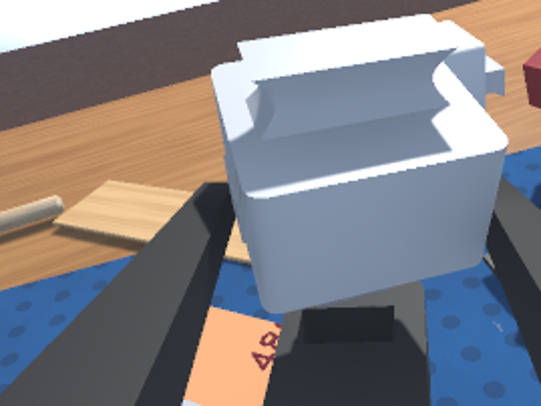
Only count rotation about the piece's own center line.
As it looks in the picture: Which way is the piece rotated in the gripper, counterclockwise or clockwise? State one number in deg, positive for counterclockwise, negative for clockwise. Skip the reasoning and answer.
16
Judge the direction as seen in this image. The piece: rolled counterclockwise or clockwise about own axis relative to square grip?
Counterclockwise
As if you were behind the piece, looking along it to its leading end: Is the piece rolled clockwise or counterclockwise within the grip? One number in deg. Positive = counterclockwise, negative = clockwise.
16
